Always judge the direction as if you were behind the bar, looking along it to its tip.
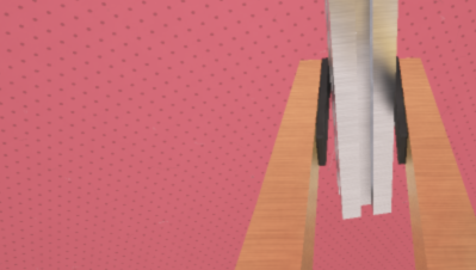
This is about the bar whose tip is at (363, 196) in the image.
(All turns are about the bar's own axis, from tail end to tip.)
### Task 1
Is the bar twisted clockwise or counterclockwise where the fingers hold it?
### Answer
Counterclockwise
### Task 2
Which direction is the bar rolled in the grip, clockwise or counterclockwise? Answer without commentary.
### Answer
Counterclockwise
